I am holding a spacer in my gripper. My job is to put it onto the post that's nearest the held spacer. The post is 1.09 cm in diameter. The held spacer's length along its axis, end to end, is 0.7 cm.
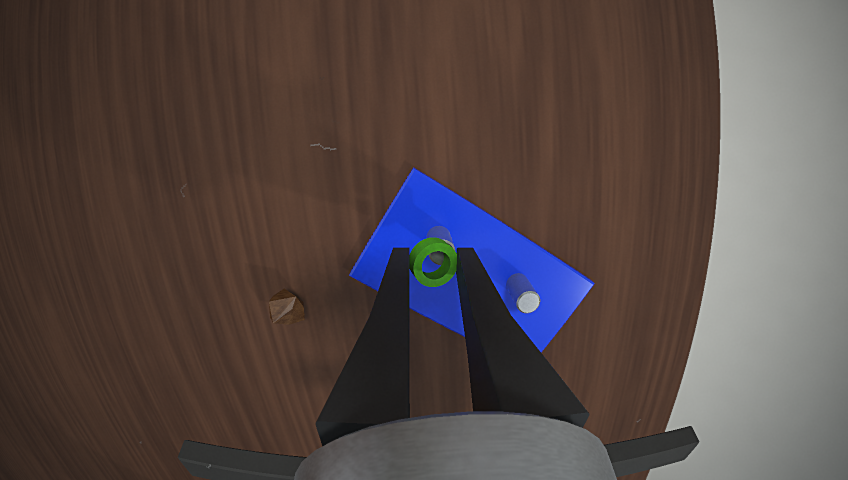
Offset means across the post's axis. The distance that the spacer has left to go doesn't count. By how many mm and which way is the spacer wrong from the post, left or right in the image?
5.0 mm left
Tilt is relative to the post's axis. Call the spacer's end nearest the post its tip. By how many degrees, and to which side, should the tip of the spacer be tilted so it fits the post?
16° to the right
